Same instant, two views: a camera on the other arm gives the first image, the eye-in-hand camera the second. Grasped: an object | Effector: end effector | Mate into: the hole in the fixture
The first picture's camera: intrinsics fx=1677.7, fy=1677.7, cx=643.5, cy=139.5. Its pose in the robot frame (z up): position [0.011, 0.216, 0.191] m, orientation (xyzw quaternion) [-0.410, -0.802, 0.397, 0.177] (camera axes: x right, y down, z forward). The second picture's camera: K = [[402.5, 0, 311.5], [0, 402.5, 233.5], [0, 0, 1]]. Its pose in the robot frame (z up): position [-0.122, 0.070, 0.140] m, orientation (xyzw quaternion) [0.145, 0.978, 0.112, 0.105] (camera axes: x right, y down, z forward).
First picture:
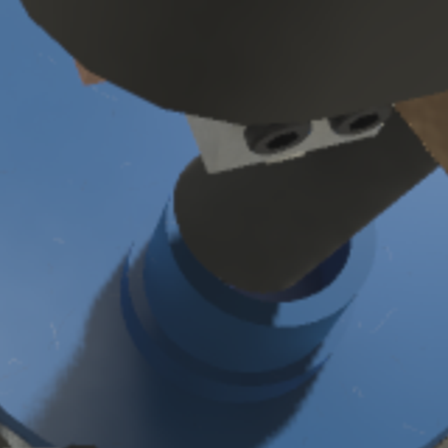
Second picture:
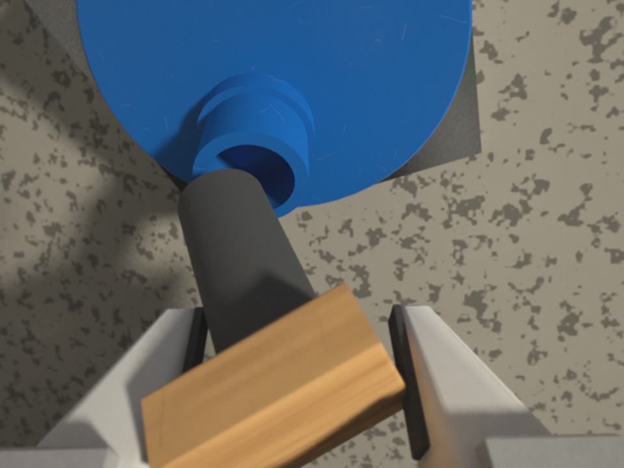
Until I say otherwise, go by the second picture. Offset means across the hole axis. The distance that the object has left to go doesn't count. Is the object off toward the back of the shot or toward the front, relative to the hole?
Toward the back
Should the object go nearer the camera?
Yes
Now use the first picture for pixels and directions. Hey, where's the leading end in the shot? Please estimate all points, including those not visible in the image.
(244, 222)
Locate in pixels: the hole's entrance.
(274, 228)
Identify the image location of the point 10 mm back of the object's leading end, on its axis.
(288, 183)
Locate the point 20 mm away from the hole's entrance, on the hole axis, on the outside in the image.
(312, 160)
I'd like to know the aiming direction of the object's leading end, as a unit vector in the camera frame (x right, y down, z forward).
[-0.67, 0.50, 0.55]
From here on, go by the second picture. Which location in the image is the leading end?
(222, 204)
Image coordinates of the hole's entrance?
(251, 181)
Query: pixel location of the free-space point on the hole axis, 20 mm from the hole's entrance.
(244, 242)
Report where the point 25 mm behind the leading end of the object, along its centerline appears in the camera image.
(253, 286)
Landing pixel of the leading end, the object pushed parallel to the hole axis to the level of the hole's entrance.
(226, 184)
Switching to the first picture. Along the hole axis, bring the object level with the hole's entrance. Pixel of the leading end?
(231, 245)
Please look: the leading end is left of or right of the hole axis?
left
